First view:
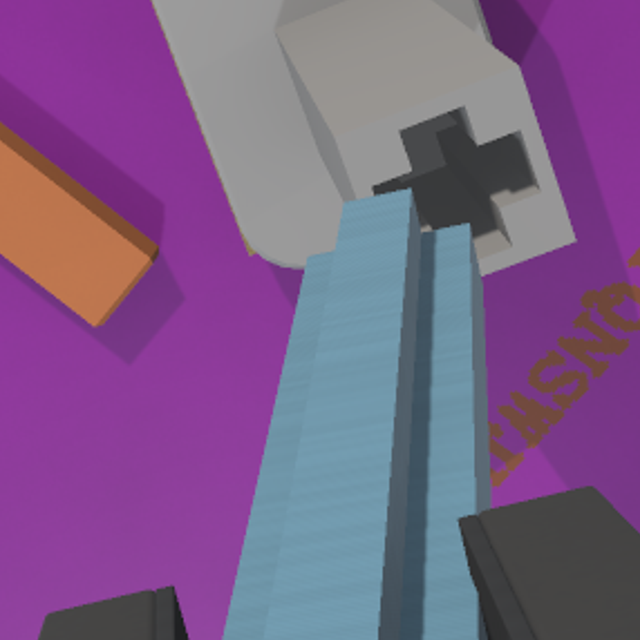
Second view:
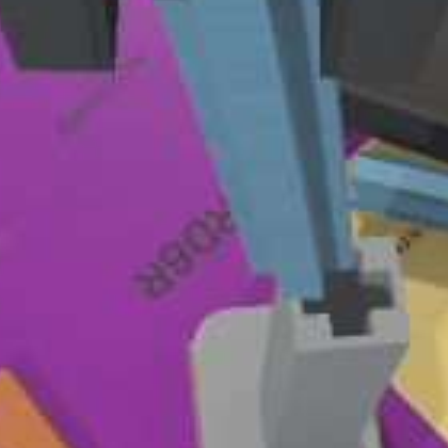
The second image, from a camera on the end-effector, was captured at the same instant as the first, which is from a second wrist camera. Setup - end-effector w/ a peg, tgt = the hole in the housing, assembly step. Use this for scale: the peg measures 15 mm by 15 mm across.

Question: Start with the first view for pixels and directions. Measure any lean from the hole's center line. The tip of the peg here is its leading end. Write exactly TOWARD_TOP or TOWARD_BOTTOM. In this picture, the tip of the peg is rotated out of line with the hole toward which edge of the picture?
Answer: TOWARD_TOP
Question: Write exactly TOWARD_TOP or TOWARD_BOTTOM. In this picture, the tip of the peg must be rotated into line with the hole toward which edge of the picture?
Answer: TOWARD_BOTTOM
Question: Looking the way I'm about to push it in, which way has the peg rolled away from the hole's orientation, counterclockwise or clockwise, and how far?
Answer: Clockwise, 7°.
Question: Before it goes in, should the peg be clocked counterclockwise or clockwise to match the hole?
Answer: counterclockwise
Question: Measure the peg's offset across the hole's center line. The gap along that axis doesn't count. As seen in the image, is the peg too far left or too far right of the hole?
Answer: Too far left
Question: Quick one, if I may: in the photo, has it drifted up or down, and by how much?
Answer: Down, 3.7 mm
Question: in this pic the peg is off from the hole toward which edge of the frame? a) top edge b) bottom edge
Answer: b
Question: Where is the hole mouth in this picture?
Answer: (456, 189)
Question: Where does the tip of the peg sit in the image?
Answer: (395, 267)
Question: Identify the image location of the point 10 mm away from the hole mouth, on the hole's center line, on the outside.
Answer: (473, 211)
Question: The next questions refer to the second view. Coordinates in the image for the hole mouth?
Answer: (346, 292)
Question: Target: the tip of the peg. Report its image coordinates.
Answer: (302, 254)
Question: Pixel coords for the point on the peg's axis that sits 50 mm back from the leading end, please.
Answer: (261, 68)
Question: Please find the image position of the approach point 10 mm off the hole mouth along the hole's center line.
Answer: (355, 267)
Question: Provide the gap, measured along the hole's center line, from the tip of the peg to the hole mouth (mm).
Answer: 17.2 mm
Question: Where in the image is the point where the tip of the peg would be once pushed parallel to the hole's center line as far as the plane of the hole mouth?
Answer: (293, 298)
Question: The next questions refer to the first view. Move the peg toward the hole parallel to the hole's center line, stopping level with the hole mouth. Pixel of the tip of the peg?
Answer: (372, 224)
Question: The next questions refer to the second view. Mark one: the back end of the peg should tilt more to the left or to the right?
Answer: right
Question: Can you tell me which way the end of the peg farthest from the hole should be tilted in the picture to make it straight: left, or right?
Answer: Right
